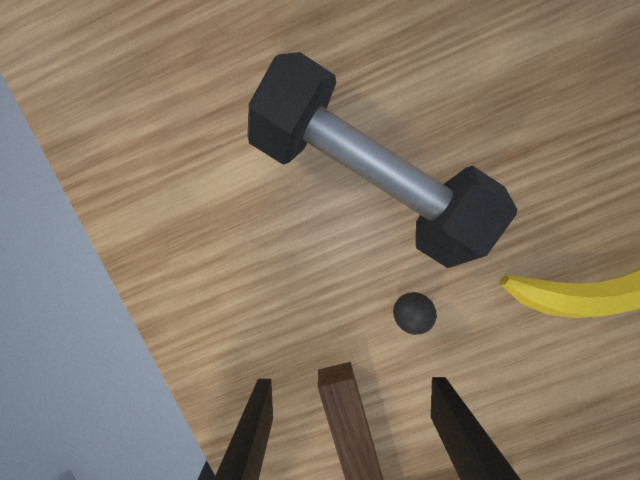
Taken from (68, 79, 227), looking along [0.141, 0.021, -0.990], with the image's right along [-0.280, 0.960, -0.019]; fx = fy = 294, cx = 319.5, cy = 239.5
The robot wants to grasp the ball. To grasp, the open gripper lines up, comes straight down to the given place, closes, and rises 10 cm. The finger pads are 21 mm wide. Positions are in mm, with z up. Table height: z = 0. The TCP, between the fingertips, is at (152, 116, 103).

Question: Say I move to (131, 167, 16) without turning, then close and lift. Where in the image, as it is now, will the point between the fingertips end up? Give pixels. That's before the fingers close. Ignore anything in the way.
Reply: (414, 313)

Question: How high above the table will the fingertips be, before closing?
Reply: 16 mm

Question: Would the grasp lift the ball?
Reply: Yes

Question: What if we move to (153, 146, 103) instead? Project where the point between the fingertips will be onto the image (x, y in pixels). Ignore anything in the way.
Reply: (410, 416)

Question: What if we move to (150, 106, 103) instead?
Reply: (330, 388)

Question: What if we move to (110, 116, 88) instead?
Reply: (374, 302)

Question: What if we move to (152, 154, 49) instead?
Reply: (399, 357)

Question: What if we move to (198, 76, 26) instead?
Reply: (271, 367)

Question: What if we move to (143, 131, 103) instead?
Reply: (388, 389)

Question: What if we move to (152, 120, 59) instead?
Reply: (350, 351)
